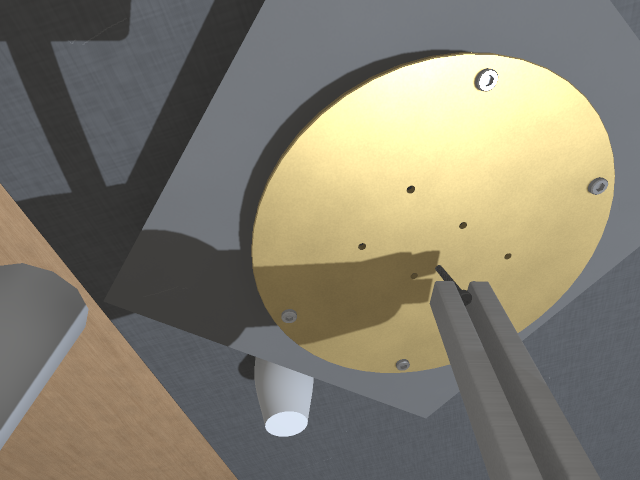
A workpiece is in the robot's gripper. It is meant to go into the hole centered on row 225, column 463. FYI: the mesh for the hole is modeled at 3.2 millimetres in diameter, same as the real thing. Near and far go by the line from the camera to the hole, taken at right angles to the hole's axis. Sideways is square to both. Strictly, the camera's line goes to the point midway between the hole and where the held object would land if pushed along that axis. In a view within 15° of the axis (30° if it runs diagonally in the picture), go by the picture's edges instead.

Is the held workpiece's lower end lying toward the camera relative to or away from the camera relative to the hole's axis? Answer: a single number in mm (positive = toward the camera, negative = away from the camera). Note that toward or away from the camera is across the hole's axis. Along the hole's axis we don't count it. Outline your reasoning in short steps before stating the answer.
Tip at (438, 267), hole at (463, 225)
Gap along the axis ≈ 4.4 mm
Pushed straight in, it lands at (434, 261)
Its miss has a component of 13.9 px away from the camera
Scale that way ≈ 1.87 px/mm
Offset = 13.9 / 1.87 = 7.4 mm
=> -7.4
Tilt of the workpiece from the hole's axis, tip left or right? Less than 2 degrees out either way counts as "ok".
Left
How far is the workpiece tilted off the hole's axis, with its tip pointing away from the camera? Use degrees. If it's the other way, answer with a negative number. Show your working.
If it were straight, the workpiece would be seen about 43° from end-on
It's seen about 37° from end-on
Its tail end leans 43 - 37 = 6° toward the camera, so its tip points away from the camera
=> 6
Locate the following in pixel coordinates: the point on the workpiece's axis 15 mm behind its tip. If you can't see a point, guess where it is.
(454, 287)
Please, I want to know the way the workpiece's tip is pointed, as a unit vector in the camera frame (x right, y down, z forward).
[-0.11, -0.41, 0.90]
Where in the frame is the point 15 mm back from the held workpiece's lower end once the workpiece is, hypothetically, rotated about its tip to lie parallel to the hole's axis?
(453, 291)
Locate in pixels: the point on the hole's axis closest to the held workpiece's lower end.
(468, 231)
